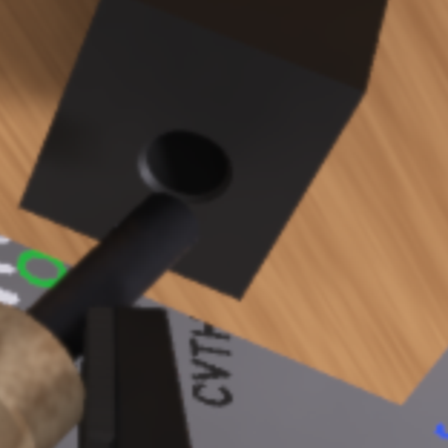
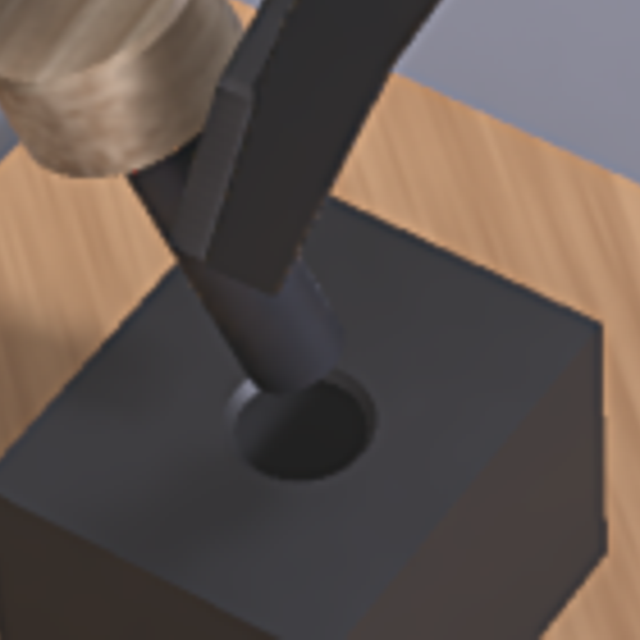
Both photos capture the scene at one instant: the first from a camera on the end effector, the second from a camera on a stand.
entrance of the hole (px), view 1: [184, 167]
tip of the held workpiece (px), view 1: [171, 219]
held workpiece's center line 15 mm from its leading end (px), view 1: [79, 308]
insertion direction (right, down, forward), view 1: [0.36, -0.65, 0.66]
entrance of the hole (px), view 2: [299, 422]
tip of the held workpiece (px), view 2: [296, 353]
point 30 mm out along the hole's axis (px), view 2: [275, 91]
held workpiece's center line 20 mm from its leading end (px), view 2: [161, 130]
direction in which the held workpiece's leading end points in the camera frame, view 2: [0.38, 0.74, 0.55]
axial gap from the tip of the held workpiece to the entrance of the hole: 7.4 mm
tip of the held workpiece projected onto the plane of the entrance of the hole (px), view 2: [301, 431]
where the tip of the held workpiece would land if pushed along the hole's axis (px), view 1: [187, 173]
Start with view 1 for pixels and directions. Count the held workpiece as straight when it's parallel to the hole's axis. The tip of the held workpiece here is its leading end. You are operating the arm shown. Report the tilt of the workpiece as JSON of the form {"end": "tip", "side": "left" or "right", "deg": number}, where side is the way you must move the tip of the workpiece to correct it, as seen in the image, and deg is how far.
{"end": "tip", "side": "left", "deg": 21}
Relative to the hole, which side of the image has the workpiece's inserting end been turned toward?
Right
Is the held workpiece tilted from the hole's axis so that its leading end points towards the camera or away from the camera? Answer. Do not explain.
towards
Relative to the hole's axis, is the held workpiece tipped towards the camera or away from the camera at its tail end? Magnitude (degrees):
6° away
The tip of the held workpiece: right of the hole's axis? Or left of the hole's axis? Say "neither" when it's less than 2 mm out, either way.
neither
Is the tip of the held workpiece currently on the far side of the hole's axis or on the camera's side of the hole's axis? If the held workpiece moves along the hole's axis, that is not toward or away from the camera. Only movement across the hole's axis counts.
far side
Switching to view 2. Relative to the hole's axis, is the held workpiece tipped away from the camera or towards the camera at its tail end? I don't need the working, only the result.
away
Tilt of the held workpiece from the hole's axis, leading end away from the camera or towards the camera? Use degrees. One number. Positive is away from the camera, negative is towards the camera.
-6
